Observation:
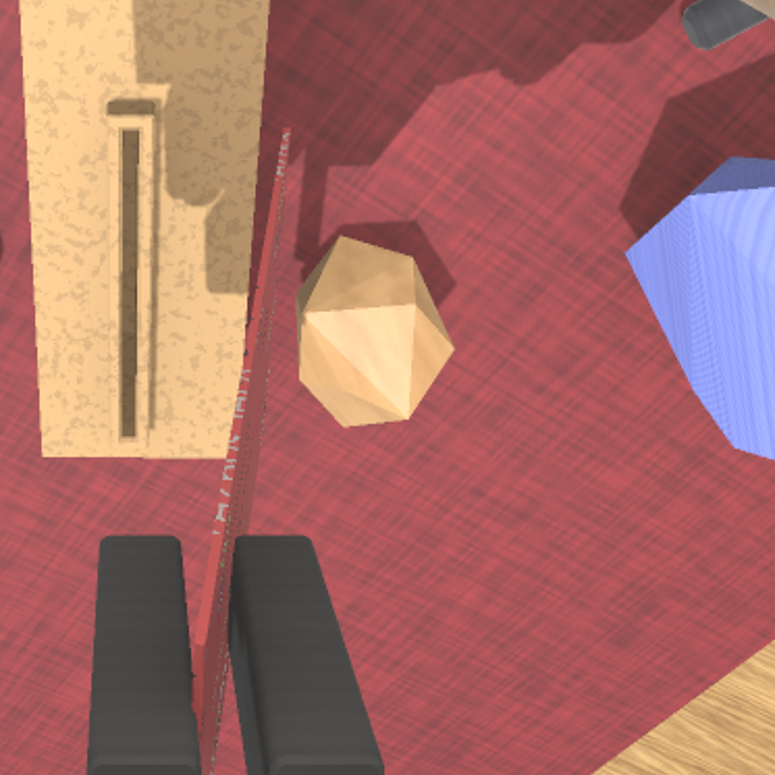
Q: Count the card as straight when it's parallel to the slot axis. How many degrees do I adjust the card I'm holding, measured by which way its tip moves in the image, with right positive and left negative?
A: -11°

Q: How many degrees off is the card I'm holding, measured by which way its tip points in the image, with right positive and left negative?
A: 11°

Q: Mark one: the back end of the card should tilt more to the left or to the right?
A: right

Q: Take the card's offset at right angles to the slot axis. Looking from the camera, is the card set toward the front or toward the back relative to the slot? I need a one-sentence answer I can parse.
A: It is set toward the front.

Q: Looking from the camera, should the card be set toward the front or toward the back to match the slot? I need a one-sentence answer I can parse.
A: It should be set toward the back.

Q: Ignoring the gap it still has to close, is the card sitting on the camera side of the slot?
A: Yes

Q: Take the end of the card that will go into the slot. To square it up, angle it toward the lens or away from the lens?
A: Away from the lens

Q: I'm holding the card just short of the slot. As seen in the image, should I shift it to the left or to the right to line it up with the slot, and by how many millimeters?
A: To the left, 22 mm

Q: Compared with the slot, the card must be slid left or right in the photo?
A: Left

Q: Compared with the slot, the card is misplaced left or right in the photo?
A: Right
